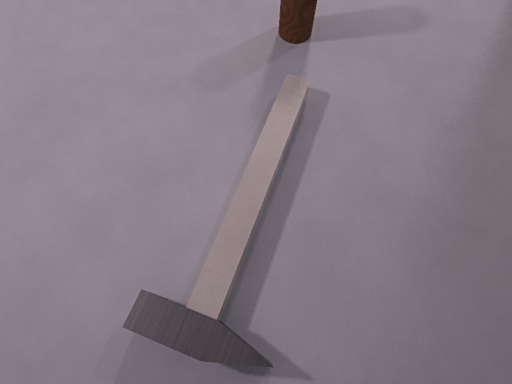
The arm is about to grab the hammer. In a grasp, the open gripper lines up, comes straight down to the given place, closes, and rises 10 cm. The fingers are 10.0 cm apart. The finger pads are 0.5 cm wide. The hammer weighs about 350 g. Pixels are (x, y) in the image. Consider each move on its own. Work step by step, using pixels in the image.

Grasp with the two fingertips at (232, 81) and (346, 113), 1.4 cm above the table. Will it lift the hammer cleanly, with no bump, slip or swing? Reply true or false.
Way in: clear.
The fingers overlap it by 0.4 cm from their tips.
Width at the pads: 2.0 cm
Once gripped, the pads press on it head-on.
Weight: about 350 g
Center of mass: (200, 308), 17.8 cm horizontally from the middle of where it's gripped
That's more twist than the pads can resist.
Answer: false

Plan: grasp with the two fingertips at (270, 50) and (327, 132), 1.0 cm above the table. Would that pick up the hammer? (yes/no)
Way in: clear.
The fingers overlap it by 0.8 cm from their tips.
They meet a corner or a slope.
That's too steep for friction to hold.
Answer: no
